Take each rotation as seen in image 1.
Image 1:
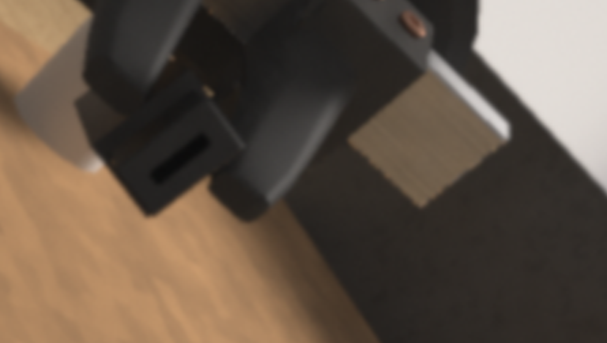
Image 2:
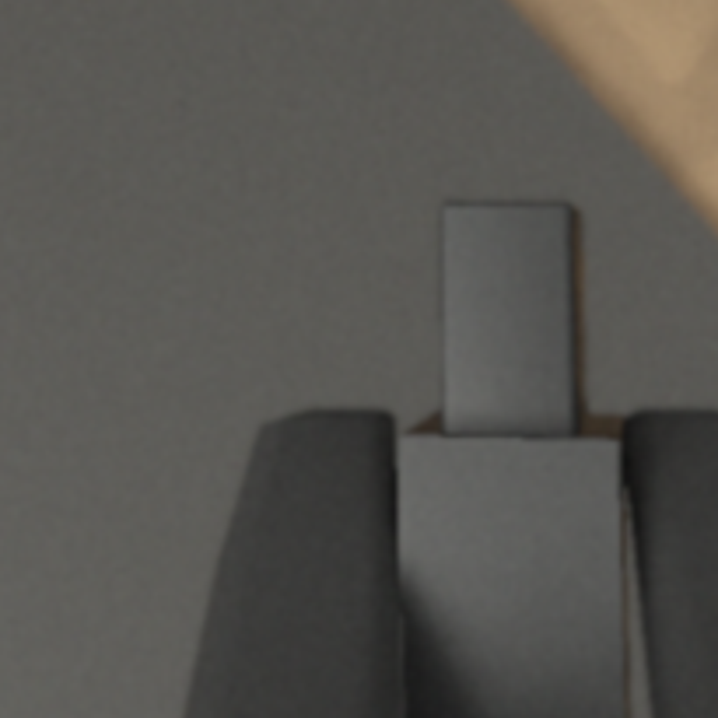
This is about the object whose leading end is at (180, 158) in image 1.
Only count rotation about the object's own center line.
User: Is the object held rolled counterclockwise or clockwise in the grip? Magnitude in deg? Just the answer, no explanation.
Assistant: 11° clockwise
